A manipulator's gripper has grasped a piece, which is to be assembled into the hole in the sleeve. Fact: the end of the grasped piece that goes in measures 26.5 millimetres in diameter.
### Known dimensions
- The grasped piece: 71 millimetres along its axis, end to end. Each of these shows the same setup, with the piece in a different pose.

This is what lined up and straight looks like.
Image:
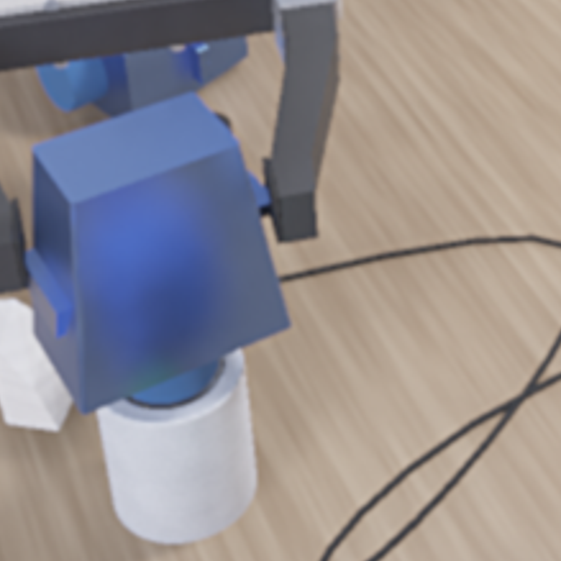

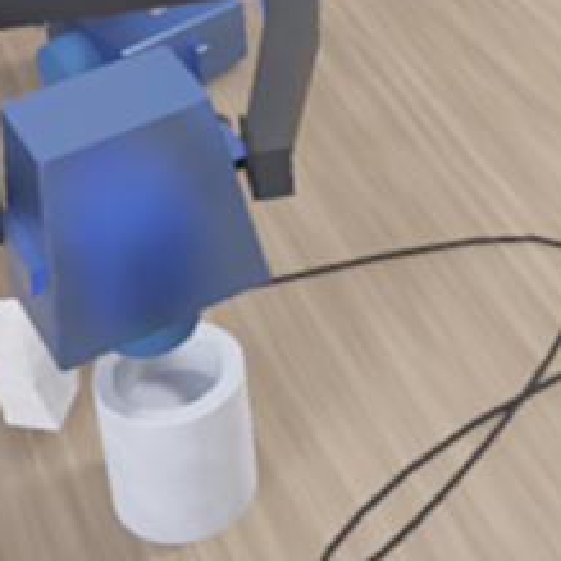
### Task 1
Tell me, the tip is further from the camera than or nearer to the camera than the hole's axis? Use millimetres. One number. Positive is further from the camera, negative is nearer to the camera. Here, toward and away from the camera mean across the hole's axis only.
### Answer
5

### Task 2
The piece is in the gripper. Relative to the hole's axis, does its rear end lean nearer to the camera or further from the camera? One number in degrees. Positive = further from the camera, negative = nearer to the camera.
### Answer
-2

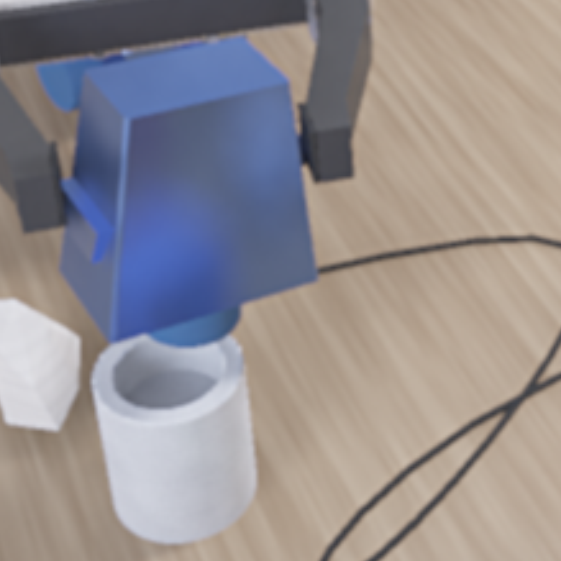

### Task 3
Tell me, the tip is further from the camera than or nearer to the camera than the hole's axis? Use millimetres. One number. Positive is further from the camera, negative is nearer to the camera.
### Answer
5

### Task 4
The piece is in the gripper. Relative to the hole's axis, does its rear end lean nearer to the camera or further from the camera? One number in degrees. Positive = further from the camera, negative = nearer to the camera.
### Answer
4

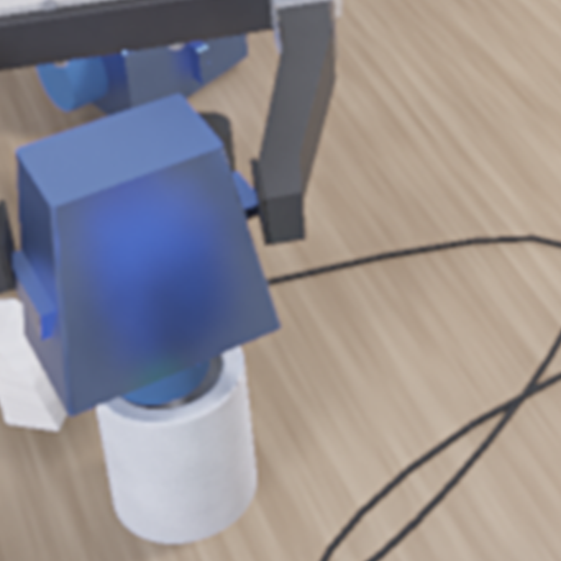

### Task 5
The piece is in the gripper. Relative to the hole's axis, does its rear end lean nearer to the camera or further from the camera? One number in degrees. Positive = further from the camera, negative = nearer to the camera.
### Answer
0
